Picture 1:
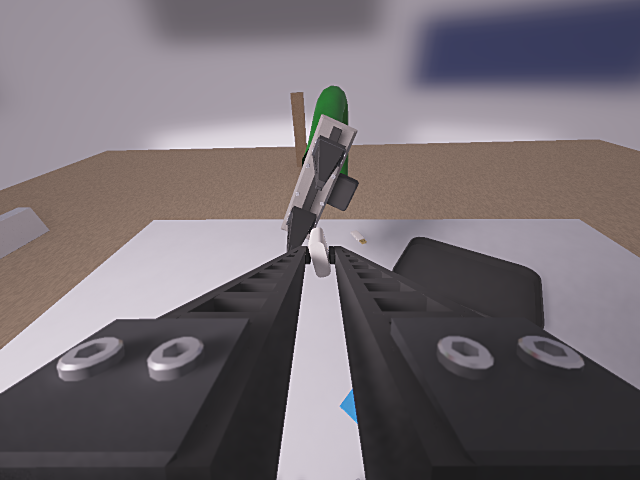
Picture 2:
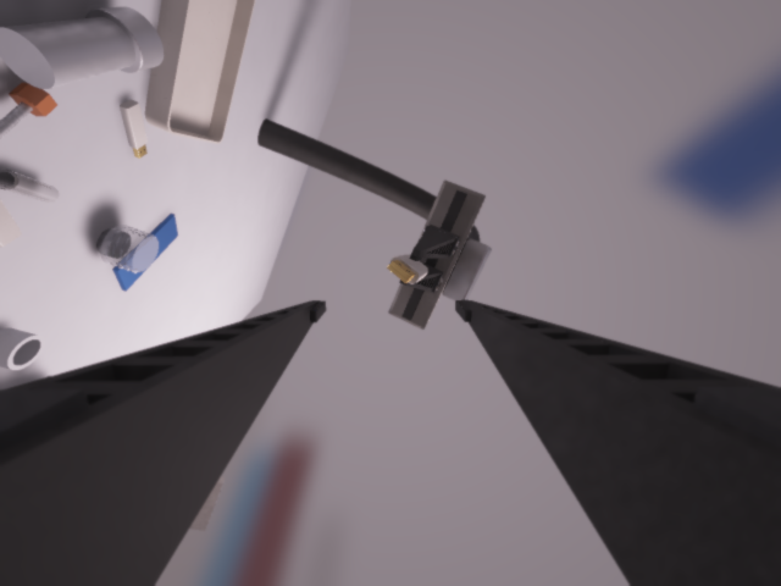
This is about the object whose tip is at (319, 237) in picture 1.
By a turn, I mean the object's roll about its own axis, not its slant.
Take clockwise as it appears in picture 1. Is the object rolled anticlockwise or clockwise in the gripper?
anticlockwise
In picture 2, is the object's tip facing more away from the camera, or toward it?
toward
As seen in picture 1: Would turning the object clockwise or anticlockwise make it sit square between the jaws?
clockwise
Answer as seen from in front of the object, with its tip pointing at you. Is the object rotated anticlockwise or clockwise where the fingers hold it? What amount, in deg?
clockwise, 15°
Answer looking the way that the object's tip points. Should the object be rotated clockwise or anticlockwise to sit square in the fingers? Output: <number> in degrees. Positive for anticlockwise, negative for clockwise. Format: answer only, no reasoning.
-15
